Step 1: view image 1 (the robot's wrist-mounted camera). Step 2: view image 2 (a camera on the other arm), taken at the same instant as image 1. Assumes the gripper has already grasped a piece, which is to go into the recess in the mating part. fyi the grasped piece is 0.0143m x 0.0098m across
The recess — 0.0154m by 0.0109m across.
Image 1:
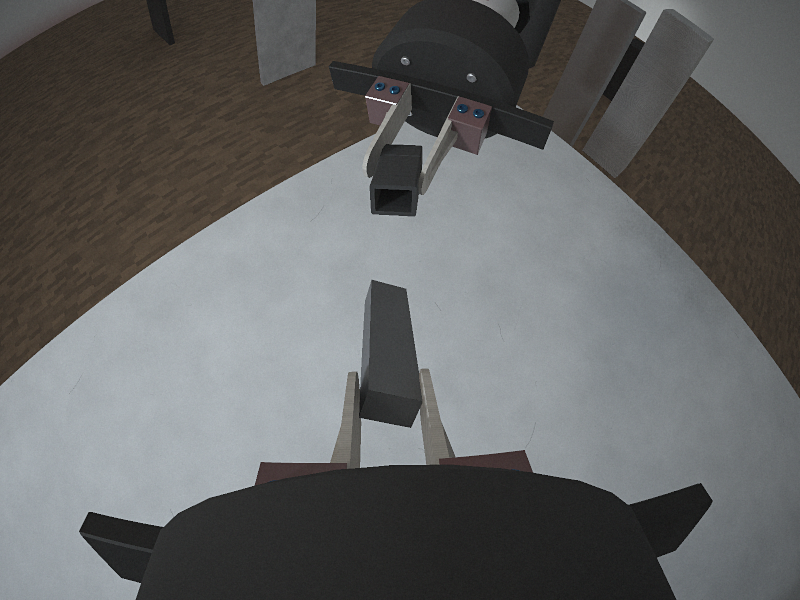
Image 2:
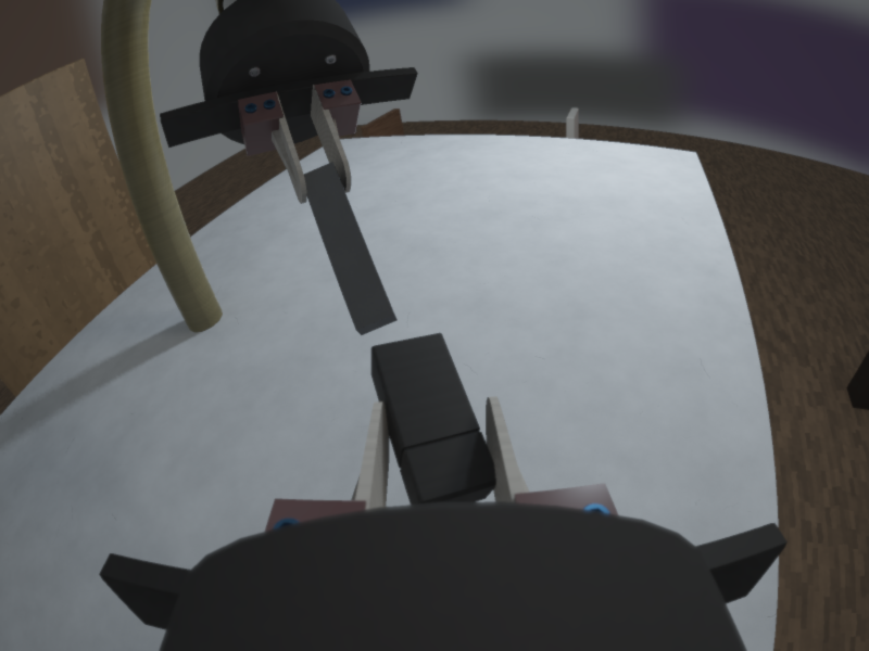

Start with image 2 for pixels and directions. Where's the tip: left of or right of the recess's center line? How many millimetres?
left, 5.4 mm
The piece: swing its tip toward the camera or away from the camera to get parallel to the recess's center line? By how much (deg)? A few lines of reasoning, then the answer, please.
Tip at [377, 325]
50 mm back along its center line: [332, 209]
If it were straight, that would be at [350, 233]
The difference has a component of 33.0 px toward the camera
At about 1.85 px/mm, that's 33.0 / 1.85 = 17.8 mm
Its tail end leans asin(17.8 / 50) = 21° that way, so its tip points away from the camera
Answer: toward, 21 deg
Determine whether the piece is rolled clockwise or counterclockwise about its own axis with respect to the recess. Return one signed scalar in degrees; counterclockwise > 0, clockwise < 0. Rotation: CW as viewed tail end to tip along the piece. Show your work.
Across its tip, its midline runs from [358, 333] to [396, 317]
Matched to the recess, that would run from [358, 331] to [395, 319]
So it's rolled about 17° clockwise
Answer: -17
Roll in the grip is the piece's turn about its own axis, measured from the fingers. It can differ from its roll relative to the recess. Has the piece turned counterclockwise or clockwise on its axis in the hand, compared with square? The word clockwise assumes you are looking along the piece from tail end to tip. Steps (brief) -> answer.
Across its tip, its midline runs from [358, 333] to [396, 317]
Square in the fingers, that would run from [358, 331] to [395, 319]
So it's rolled about 19° clockwise
Answer: clockwise
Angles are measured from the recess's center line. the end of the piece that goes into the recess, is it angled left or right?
right
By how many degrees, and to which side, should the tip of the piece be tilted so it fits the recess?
4° to the left
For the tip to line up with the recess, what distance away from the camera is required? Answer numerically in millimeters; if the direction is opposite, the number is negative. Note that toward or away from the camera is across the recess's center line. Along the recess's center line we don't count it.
-24.8
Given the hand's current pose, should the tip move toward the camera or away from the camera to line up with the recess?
toward
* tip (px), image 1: [385, 294]
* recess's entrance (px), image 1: [393, 200]
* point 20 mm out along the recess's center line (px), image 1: [386, 228]
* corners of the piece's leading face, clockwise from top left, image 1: [371, 279], [406, 288], [398, 309], [364, 301]
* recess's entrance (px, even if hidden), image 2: [405, 354]
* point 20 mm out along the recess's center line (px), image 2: [386, 299]
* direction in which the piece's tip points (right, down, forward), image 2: [0.39, 0.90, -0.20]
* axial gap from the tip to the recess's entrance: 29.8 mm
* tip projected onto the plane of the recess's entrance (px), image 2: [400, 398]
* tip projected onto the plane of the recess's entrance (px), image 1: [394, 248]
